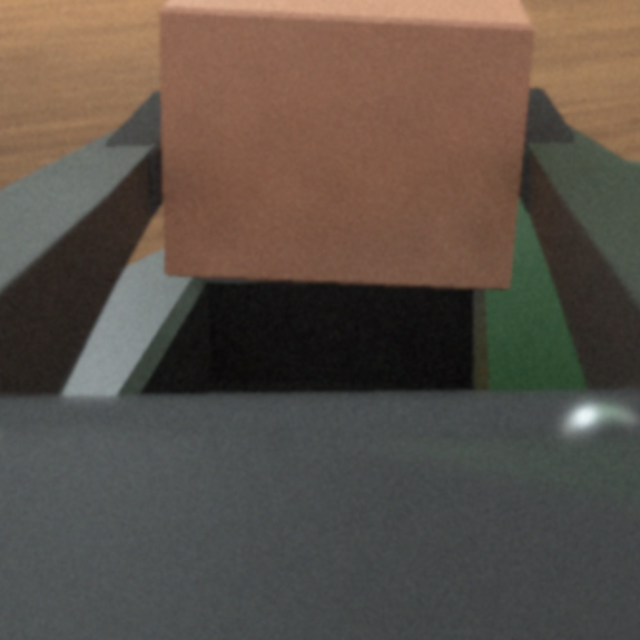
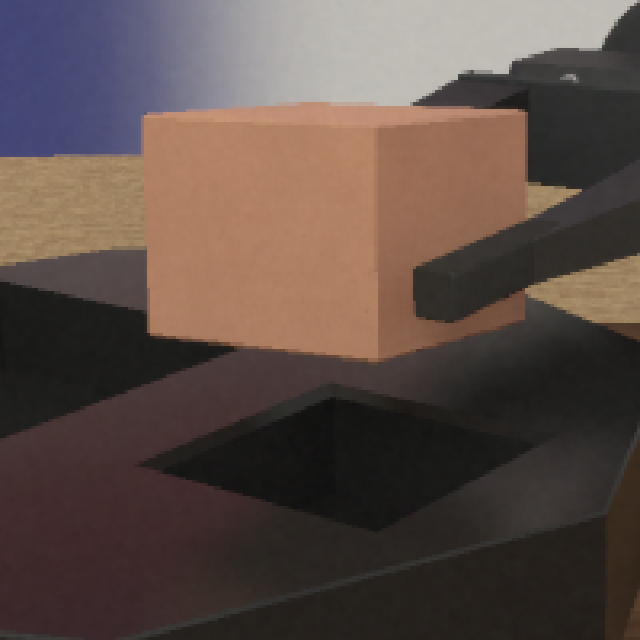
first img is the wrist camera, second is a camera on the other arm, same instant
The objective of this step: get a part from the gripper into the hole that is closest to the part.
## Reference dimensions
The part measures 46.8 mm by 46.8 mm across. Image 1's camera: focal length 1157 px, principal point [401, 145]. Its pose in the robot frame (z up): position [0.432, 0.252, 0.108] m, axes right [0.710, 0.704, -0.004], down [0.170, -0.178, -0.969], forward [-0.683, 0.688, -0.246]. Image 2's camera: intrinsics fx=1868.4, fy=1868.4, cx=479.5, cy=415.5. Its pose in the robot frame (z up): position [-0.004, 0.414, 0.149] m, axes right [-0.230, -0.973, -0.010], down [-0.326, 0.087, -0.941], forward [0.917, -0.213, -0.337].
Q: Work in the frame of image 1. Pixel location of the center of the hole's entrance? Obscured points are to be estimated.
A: [323, 327]

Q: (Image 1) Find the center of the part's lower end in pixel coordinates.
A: [343, 214]

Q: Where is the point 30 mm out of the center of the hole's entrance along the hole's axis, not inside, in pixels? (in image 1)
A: [319, 148]

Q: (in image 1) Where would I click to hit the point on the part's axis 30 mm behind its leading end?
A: [350, 26]

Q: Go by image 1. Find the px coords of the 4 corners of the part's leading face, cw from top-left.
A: [215, 154], [478, 165], [504, 290], [170, 276]

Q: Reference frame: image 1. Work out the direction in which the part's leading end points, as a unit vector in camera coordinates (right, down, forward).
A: [-0.05, 0.93, 0.36]

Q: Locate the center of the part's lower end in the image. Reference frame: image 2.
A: [341, 329]

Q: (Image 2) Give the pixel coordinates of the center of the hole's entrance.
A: [350, 449]

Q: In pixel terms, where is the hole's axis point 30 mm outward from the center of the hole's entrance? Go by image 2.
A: [345, 284]

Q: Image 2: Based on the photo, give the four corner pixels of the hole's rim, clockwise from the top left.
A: [150, 463], [331, 386], [544, 435], [374, 525]

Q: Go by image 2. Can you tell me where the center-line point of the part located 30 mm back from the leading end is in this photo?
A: [339, 156]

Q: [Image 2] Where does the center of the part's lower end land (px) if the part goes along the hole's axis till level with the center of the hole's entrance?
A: [345, 439]

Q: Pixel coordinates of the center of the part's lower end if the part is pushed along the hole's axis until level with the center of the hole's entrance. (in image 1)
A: [345, 336]

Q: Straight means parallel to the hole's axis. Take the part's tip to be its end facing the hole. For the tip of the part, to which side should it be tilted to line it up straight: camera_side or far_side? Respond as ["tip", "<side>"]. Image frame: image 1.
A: ["tip", "camera_side"]

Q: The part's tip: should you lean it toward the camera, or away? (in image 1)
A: toward

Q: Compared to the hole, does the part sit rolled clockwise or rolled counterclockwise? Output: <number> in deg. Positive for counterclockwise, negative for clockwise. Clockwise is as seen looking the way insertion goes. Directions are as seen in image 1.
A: 4

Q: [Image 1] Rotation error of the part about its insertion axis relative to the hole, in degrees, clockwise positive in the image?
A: -4

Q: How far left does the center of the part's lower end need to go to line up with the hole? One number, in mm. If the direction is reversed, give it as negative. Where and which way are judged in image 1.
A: 3.6

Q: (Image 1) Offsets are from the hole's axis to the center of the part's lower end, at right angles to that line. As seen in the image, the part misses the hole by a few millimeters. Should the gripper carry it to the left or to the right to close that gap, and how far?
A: To the left, 3.6 mm

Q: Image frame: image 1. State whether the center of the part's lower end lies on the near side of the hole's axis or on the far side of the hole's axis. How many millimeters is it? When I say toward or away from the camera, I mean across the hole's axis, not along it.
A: Near side, 4.0 mm

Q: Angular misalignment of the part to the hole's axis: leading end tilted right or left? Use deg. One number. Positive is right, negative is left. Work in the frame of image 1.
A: -3

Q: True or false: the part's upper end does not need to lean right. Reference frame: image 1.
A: true

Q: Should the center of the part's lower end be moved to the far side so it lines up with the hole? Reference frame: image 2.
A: No

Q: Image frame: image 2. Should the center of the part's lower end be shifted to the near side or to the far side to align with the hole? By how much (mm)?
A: Near side, 5.3 mm
